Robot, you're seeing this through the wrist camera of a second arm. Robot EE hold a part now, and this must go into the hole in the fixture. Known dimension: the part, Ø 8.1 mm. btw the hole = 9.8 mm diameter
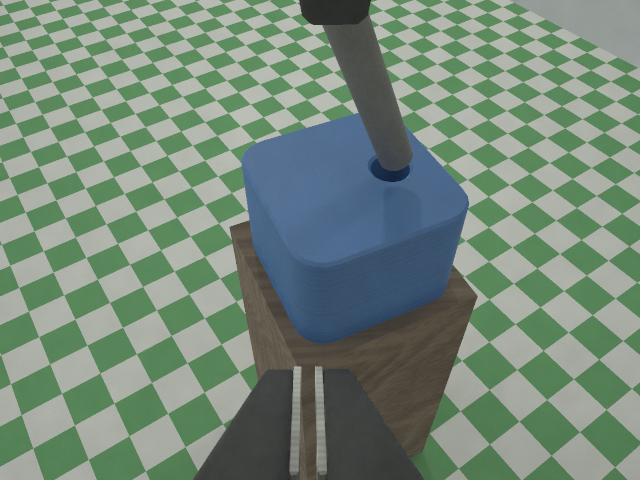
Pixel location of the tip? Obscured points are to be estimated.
(395, 156)
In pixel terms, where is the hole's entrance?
(390, 166)
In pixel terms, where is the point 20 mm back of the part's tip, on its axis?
(375, 101)
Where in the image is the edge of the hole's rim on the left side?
(370, 164)
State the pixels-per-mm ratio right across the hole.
4.1
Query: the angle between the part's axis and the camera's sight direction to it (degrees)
36
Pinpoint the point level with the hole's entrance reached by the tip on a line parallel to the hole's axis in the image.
(393, 176)
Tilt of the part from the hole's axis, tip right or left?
right
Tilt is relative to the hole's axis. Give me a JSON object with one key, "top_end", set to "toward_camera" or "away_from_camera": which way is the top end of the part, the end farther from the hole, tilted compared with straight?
{"top_end": "toward_camera"}
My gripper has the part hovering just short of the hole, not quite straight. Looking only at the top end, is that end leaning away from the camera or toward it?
Toward the camera.
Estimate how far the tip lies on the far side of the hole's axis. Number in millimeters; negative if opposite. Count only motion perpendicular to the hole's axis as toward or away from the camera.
-4
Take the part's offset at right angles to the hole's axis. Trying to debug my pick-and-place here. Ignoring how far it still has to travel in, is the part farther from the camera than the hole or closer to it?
Closer
